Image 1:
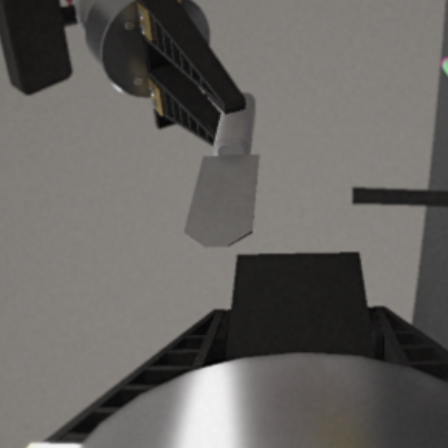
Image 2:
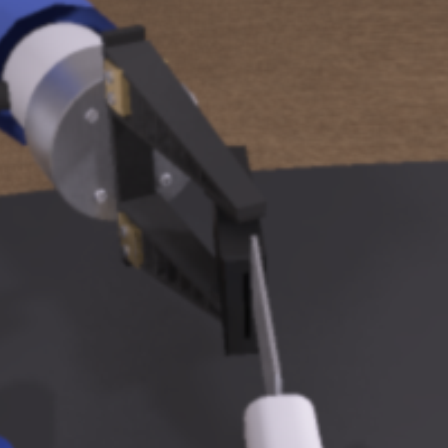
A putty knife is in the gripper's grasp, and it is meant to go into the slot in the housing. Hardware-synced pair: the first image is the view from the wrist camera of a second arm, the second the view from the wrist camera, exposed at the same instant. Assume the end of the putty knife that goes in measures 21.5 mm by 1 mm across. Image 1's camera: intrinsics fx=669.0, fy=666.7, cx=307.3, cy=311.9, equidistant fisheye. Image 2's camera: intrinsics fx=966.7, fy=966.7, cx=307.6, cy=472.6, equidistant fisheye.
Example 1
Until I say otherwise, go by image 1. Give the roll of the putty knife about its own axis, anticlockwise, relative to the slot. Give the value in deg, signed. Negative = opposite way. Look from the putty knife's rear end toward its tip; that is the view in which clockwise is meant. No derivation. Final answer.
0
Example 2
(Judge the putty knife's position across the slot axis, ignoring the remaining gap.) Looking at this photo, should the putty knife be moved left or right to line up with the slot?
It should be moved right.
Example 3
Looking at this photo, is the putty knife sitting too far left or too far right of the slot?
It's sitting too far left.
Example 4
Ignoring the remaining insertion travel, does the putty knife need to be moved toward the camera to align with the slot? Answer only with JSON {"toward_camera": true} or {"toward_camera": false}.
{"toward_camera": true}
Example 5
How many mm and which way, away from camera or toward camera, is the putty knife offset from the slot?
3.6 mm away from the camera.
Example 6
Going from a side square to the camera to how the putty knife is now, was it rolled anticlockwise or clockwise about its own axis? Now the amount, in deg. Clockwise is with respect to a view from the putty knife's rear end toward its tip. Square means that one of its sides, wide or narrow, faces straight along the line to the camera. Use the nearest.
13° clockwise
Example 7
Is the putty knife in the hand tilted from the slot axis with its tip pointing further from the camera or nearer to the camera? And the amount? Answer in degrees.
0°
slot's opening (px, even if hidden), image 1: (296, 270)
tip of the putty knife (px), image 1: (215, 246)
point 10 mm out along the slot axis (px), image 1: (296, 251)
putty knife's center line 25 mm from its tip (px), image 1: (222, 205)
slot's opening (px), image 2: (247, 306)
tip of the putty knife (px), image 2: (252, 258)
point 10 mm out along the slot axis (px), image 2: (249, 326)
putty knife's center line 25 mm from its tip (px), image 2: (261, 312)
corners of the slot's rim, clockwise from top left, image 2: (242, 272), (249, 272), (251, 338), (244, 339)
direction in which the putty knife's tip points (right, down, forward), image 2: [-0.13, -0.68, 0.72]
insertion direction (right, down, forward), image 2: [-0.13, -0.68, 0.72]
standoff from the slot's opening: 14.5 mm
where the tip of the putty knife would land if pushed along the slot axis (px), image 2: (247, 230)
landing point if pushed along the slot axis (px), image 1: (211, 274)
